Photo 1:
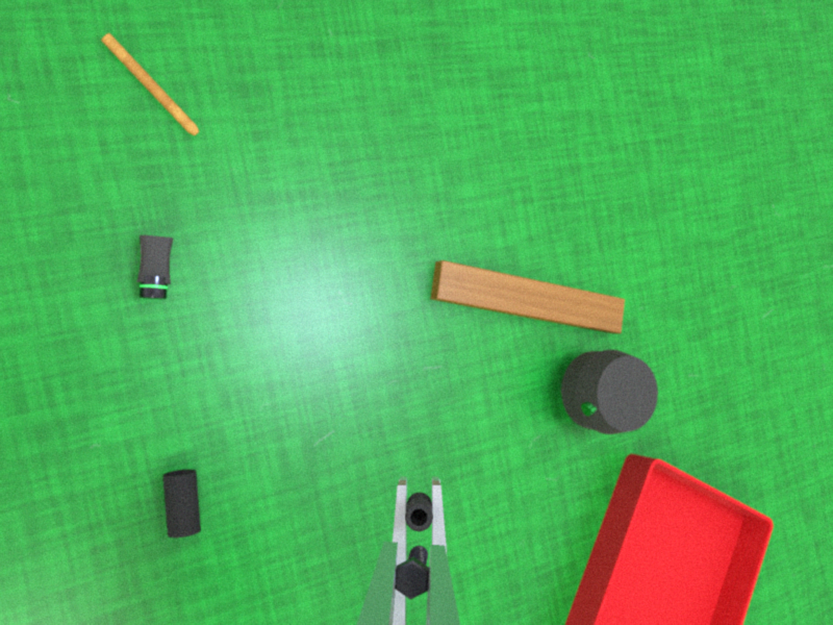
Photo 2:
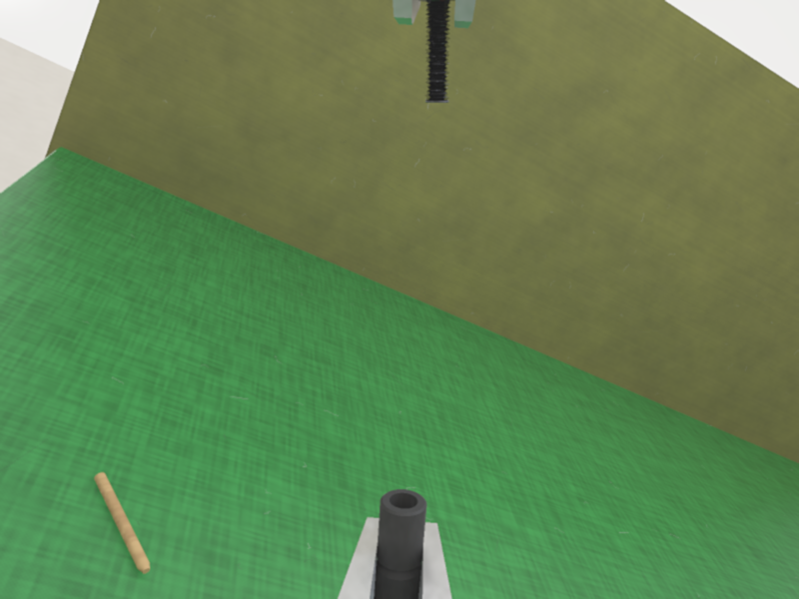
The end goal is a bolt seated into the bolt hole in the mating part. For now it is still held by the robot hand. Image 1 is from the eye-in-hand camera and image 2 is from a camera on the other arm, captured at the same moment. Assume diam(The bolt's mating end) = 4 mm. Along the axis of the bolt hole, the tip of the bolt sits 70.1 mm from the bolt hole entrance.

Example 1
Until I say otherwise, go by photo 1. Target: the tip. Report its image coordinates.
(419, 554)

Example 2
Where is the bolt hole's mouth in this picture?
(419, 517)

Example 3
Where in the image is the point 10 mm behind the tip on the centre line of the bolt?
(415, 568)

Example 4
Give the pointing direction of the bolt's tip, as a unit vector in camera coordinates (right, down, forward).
[0.08, 0.07, 0.99]

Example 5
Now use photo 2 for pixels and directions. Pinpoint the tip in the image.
(437, 102)

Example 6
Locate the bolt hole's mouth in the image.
(403, 500)

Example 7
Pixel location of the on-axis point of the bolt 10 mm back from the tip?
(437, 36)

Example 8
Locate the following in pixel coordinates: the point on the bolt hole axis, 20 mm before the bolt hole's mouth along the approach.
(411, 399)

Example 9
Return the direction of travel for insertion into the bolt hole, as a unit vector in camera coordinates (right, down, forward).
[-0.06, 0.96, 0.28]

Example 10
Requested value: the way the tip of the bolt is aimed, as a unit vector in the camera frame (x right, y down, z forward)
[0.01, 0.95, 0.30]

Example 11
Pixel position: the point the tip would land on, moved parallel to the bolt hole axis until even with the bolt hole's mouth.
(407, 486)

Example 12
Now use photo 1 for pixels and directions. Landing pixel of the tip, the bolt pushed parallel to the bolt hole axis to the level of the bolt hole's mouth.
(420, 500)

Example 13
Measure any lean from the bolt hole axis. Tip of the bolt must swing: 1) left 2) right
1

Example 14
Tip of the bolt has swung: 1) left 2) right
2

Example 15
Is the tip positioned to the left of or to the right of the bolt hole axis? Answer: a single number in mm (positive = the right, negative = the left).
0.5

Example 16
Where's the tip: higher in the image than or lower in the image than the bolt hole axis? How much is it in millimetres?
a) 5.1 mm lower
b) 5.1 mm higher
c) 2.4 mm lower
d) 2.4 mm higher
b

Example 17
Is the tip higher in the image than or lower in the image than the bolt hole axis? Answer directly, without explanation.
higher

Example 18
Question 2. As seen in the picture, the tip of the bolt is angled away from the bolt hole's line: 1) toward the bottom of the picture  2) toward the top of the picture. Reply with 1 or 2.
2

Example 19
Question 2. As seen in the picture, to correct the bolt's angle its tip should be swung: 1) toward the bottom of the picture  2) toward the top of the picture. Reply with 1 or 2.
1

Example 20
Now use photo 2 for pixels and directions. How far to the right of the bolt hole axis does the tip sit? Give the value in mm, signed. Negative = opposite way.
0.5
